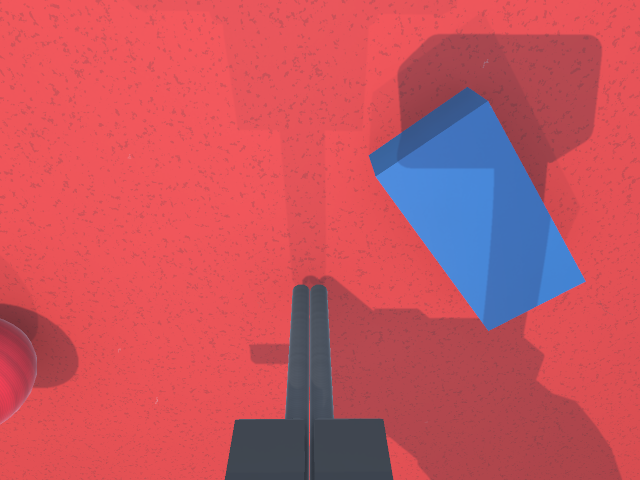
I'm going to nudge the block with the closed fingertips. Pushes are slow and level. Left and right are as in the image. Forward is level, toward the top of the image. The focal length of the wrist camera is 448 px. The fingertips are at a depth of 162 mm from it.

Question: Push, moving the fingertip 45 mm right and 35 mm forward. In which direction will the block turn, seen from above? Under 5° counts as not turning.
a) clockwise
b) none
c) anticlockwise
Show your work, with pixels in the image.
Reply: The push goes from (309, 301) to (448, 214).
In the image, it goes mostly right.
The center of mass is at (478, 219).
The push's line passes above the center of mass.
Pushing right, above the center of mass, turns it clockwise.
Answer: a
